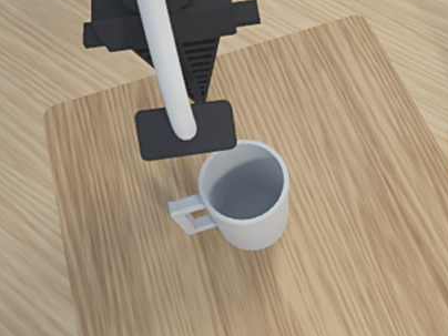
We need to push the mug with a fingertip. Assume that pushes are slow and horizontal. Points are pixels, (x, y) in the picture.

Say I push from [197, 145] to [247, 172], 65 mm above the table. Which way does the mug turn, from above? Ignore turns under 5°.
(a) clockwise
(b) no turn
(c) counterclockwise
a
